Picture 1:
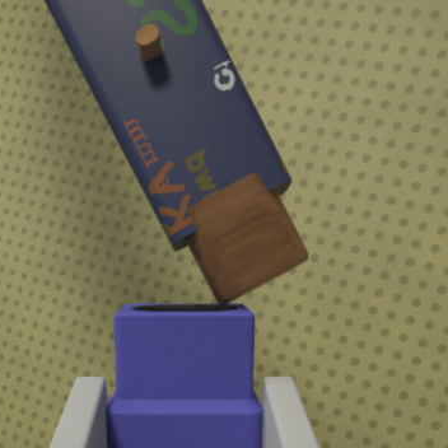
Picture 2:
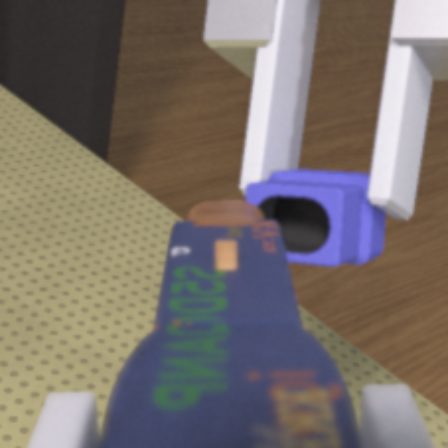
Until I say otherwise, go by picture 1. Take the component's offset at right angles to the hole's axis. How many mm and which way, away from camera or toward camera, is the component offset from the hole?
1.4 mm away from the camera.
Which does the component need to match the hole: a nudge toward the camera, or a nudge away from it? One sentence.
It needs a nudge toward the camera.
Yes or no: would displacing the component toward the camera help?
Yes
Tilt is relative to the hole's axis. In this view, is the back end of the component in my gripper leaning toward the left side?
Yes
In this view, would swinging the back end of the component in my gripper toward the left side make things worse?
Yes
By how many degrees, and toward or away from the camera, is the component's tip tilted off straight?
8 degrees, toward the camera.
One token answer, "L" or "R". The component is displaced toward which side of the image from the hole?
R
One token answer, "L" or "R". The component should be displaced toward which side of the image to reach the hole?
L
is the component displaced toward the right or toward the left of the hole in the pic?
toward the right
